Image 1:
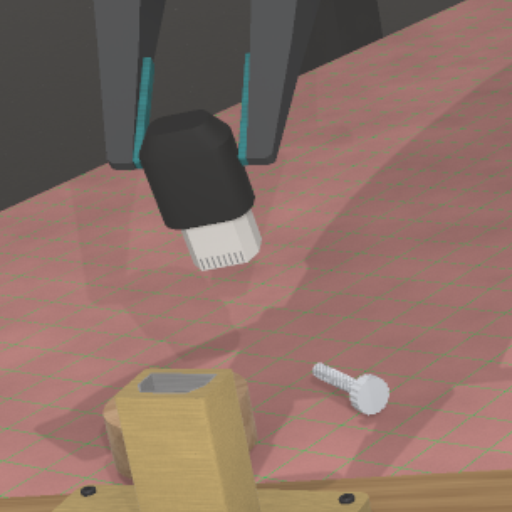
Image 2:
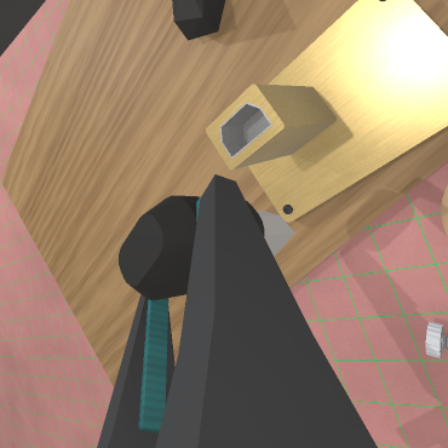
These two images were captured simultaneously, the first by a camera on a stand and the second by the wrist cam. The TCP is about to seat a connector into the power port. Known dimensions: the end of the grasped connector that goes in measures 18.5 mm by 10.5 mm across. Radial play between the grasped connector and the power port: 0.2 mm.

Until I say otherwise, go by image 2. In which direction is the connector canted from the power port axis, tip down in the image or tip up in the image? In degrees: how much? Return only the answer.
down, 14 deg
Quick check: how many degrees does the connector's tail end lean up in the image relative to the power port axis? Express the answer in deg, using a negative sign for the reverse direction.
14
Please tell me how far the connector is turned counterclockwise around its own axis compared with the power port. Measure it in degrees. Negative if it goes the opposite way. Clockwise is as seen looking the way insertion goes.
15
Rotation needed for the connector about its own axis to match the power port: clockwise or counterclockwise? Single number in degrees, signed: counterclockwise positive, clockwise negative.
-15
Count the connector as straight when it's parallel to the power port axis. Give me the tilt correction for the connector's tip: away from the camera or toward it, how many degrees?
Away from the camera, 3°
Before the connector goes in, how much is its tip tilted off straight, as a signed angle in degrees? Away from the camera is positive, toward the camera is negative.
-3°
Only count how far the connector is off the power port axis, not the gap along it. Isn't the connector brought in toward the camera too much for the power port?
Yes
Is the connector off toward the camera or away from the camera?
toward the camera
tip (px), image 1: (227, 256)
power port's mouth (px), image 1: (173, 383)
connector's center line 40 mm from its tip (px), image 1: (180, 131)
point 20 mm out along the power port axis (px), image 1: (158, 311)
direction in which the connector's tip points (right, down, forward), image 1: [0.22, 0.80, 0.56]
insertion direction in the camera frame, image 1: [0.13, 0.92, 0.36]
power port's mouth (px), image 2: (241, 128)
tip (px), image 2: (263, 241)
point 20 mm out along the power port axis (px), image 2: (207, 132)
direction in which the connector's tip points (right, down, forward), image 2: [0.74, 0.10, 0.67]
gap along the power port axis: 21.4 mm
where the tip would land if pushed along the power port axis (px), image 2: (295, 222)
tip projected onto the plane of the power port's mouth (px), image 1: (241, 329)
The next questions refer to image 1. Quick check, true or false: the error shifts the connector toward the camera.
False
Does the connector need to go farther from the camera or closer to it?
Closer to the camera, by 29.2 mm.
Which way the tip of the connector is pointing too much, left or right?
It points too much to the right.
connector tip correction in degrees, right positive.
-8
